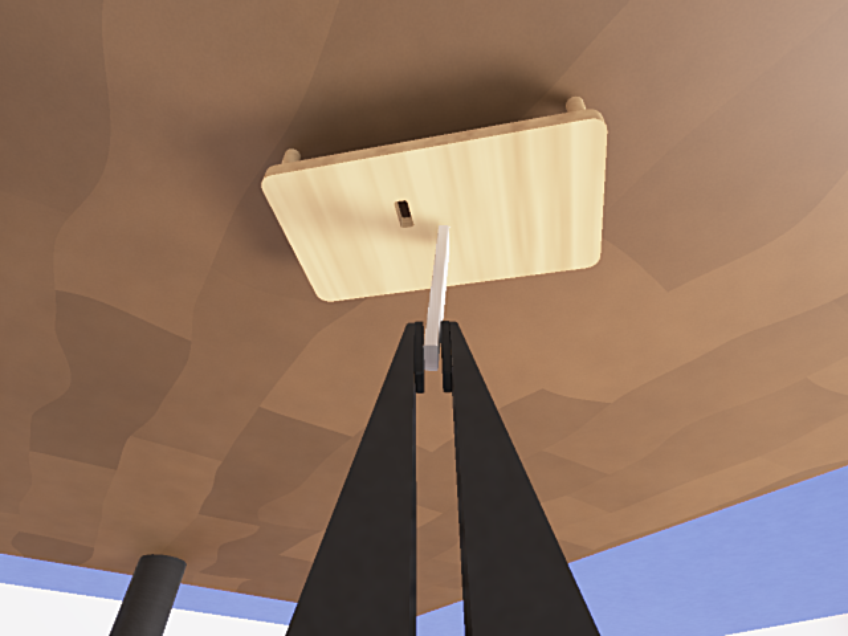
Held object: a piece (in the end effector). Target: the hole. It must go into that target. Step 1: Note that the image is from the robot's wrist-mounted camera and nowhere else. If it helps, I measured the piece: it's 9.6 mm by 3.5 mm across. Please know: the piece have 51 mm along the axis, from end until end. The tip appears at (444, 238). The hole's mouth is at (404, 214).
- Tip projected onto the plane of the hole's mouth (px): (443, 233)
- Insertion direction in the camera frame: [0.02, -0.75, 0.66]
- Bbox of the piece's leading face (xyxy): [438, 225, 449, 250]
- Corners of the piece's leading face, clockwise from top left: (438, 225), (449, 225), (449, 250), (438, 250)
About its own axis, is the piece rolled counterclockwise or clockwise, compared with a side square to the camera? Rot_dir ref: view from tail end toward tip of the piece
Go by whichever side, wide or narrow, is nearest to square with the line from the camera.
Counterclockwise
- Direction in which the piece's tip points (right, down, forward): [0.09, -0.70, 0.71]
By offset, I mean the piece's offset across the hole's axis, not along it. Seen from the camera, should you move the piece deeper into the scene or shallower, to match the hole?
Shallower
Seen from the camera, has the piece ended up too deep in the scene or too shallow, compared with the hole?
Too deep
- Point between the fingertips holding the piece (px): (432, 330)
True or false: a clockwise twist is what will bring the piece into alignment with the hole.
False
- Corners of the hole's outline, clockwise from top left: (393, 201), (406, 199), (414, 226), (401, 228)
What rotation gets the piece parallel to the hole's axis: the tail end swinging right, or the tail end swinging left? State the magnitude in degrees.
Right, 4.2°
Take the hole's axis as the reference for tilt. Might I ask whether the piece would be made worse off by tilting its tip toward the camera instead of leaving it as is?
No
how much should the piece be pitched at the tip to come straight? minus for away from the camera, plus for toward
+4.2°
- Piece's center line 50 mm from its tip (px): (431, 356)
